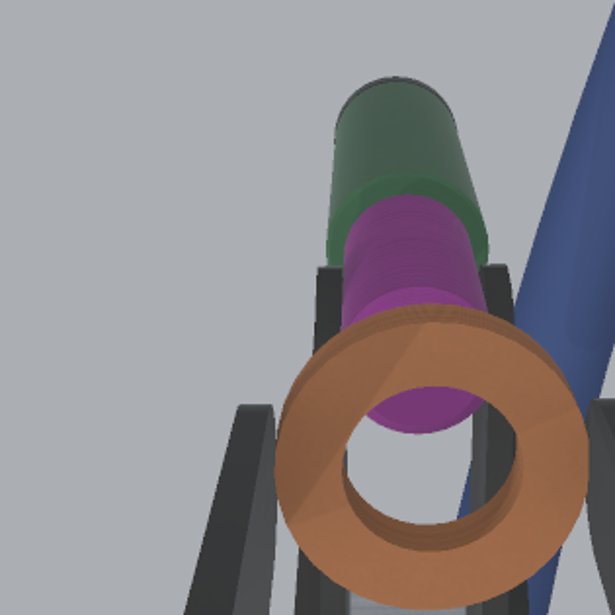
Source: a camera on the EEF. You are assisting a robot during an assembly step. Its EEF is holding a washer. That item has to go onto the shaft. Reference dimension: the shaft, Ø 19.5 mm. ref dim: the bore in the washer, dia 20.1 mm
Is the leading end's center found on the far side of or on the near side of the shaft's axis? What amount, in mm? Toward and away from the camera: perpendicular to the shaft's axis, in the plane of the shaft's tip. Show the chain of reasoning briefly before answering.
Leading end at (429, 445), shaft at (419, 368)
Gap along the axis ≈ 9.8 mm
Pushed straight on, it lands at (425, 406)
Its miss has a component of 38.4 px to the far side
Scale that way ≈ 7.62 px/mm
Offset = 38.4 / 7.62 = 5.0 mm
So: Far side, 5.0 mm
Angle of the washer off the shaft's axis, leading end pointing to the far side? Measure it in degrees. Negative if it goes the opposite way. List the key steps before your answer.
Leading end at (429, 445)
10 mm back along its center line: (436, 491)
If it were straight, that would be at (434, 491)
The difference has a component of 1.1 px to the far side
At about 8.52 px/mm, that's 1.1 / 8.52 = 0.1 mm
Its tail end leans asin(0.1 / 10) = 1° that way, so its leading end points to the near side
So: -1
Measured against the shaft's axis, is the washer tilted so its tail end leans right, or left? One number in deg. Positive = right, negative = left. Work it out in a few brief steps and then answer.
Leading end at (429, 445)
10 mm back along its center line: (436, 491)
If it were straight, that would be at (434, 491)
The difference has a component of 2.1 px right
At about 9.35 px/mm, that's 2.1 / 9.35 = 0.2 mm
Its tail end leans asin(0.2 / 10) = 1° that way, so its leading end points left
So: 1
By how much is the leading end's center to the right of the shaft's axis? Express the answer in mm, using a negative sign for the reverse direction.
0.2
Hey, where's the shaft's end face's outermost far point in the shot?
(425, 426)
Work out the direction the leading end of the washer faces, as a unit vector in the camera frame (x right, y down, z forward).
[-0.03, -0.22, 0.98]
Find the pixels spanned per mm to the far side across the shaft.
7.7
